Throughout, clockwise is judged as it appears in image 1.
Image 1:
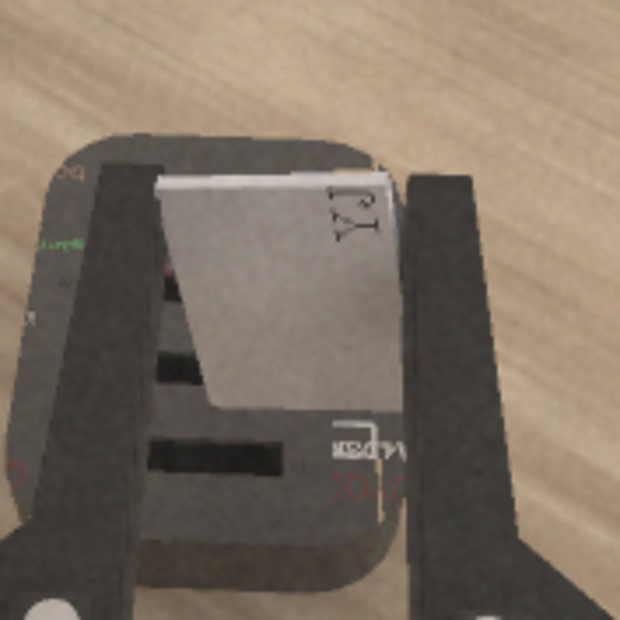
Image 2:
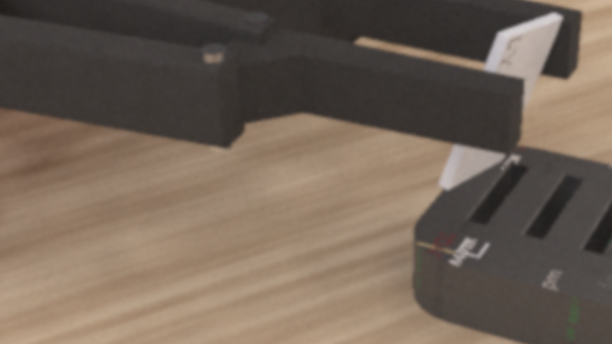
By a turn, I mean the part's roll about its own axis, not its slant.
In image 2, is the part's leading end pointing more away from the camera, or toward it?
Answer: Away

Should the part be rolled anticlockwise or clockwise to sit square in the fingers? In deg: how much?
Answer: 9 deg anticlockwise

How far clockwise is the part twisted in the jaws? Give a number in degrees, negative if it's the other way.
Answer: +9
